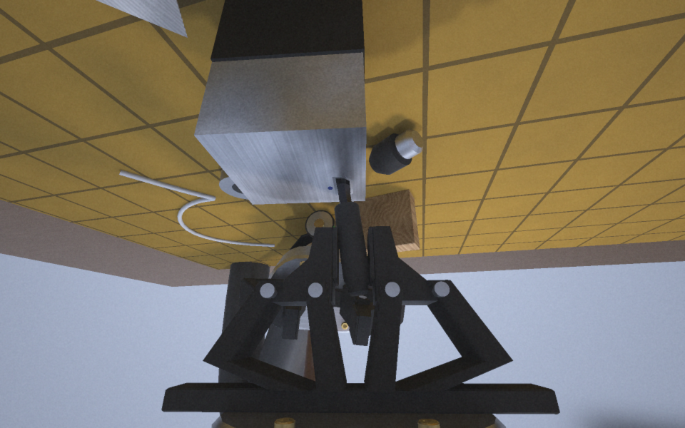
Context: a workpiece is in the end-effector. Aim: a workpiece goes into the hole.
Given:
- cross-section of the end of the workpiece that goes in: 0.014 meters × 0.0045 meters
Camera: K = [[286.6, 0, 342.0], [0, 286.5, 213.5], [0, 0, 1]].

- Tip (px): [343, 191]
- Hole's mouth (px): [343, 187]
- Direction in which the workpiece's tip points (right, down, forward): [-0.13, -0.91, 0.40]
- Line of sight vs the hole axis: 62 degrees
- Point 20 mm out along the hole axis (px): [343, 234]
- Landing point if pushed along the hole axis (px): [343, 188]
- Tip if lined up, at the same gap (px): [343, 190]

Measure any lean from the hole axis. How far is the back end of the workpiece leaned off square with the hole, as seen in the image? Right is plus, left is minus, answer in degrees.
7°

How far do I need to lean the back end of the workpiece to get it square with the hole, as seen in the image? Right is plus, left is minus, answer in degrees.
-7°

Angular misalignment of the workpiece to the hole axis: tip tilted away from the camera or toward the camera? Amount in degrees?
Away, 1 degree

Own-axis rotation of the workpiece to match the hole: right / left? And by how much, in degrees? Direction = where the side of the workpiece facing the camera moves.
Left, 2 degrees
